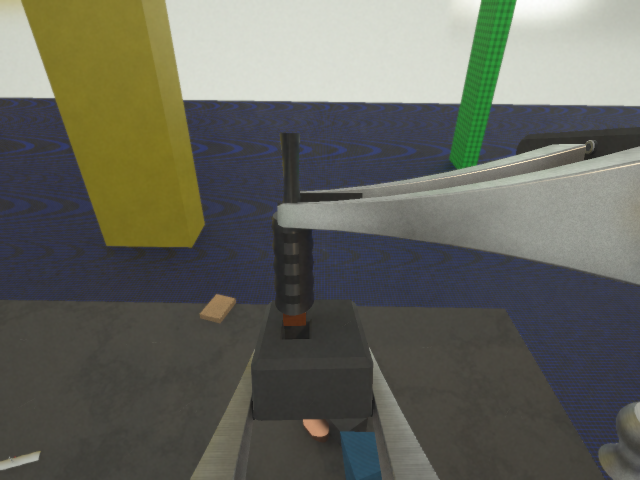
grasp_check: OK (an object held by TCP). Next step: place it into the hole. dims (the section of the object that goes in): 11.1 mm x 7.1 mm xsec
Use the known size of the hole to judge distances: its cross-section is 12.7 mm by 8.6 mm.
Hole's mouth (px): (296, 328)
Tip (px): (295, 318)
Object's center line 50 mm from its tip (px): (290, 162)
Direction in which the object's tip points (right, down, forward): [0.01, 0.97, 0.25]
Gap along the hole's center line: 3.6 mm
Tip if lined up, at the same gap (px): (296, 318)
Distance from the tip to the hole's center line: 0.4 mm
